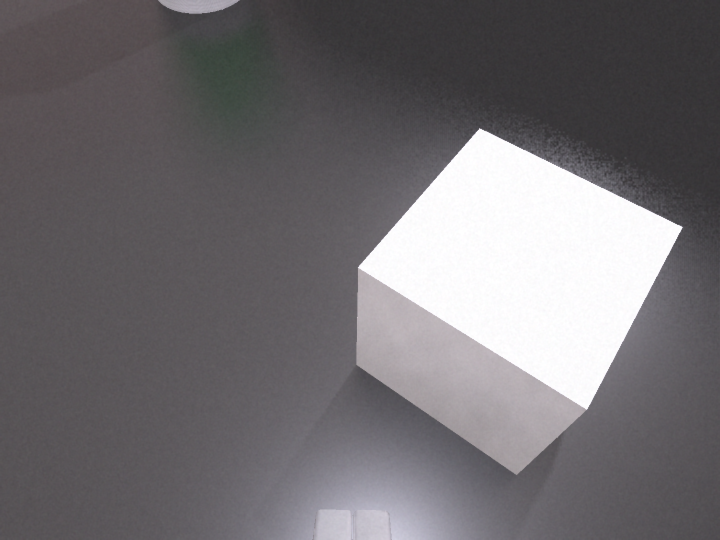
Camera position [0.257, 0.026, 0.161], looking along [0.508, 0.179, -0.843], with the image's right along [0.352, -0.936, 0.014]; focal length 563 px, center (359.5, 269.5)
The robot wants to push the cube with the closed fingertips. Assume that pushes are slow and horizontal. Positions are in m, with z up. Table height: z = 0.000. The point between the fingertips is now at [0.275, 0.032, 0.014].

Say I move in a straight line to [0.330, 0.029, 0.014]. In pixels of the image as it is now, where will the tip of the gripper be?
[430, 344]

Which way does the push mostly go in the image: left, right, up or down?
up

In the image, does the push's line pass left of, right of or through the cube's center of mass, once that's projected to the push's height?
Left of it

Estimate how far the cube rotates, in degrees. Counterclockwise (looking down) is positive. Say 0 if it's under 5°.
-12
